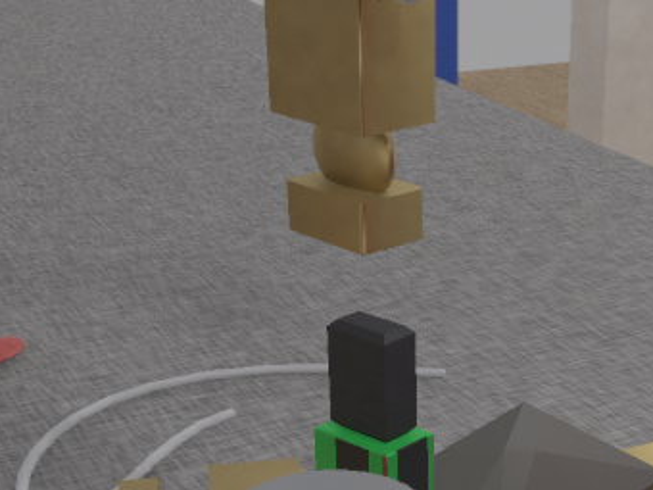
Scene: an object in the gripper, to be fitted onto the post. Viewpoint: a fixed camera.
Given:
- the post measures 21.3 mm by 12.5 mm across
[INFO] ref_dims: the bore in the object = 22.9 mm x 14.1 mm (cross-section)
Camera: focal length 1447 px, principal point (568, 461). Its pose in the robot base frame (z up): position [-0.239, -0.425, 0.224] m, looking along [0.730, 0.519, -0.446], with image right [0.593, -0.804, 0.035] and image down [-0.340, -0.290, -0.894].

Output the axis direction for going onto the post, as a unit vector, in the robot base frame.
[0.00, 0.00, -1.00]
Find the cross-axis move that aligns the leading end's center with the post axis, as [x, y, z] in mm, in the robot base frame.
[-0.2, -4.8, 0.0]
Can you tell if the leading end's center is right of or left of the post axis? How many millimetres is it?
3 mm left
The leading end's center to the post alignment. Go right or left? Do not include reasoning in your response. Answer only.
Right
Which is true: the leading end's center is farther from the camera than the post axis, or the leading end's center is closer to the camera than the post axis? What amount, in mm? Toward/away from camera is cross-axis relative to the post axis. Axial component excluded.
3 mm farther
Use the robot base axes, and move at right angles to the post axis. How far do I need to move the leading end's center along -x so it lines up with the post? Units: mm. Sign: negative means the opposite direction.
0
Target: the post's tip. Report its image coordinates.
(370, 322)
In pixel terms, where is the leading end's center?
(356, 233)
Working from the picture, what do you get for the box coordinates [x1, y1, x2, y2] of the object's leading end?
[286, 213, 425, 256]
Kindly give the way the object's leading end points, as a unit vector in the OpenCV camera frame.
[-0.04, 0.89, 0.45]
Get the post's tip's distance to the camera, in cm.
40.0 cm
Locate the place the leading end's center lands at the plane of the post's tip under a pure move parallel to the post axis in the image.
(358, 317)
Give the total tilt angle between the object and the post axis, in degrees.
0.0
